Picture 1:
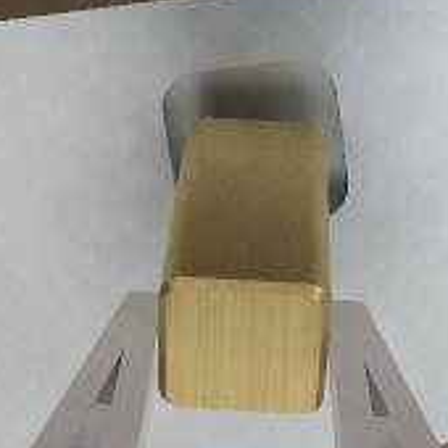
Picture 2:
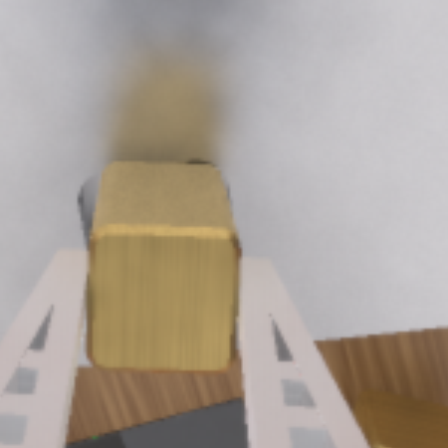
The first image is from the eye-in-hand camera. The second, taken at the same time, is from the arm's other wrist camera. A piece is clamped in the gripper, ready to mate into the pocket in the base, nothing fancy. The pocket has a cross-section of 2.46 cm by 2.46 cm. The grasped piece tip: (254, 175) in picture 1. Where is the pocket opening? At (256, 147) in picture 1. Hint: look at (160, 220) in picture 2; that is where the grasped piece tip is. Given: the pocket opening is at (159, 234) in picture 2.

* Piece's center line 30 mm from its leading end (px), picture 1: (245, 316)
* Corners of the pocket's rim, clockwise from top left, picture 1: (156, 76), (332, 54), (352, 216), (183, 236)
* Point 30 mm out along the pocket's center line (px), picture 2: (154, 338)
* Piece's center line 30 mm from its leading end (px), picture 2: (162, 285)
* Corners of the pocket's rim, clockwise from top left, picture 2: (73, 174), (225, 156), (243, 291), (96, 308)
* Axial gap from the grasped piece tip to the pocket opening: 0.0019 m
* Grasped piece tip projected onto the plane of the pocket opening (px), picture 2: (160, 214)
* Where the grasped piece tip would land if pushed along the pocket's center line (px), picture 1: (254, 170)

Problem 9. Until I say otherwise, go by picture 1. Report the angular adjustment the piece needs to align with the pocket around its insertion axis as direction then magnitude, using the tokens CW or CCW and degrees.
CCW 10

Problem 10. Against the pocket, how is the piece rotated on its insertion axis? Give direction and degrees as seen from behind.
Clockwise 10°

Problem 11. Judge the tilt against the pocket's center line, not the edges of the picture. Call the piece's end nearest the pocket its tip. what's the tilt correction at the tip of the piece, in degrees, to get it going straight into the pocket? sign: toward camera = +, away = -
-10°

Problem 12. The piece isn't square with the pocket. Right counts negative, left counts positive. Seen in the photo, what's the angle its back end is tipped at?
2°

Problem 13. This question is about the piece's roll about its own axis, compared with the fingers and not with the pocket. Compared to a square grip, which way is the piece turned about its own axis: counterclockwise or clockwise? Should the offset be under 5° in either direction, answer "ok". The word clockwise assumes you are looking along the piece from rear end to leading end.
ok

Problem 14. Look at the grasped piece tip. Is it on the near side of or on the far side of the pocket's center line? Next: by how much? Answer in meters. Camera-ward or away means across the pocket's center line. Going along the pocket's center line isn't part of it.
Far side, 0.0035 m

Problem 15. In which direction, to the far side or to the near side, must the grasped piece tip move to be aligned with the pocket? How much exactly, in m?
Near side, 0.0035 m

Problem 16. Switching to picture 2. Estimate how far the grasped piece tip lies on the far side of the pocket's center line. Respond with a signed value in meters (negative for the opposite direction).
-0.0035
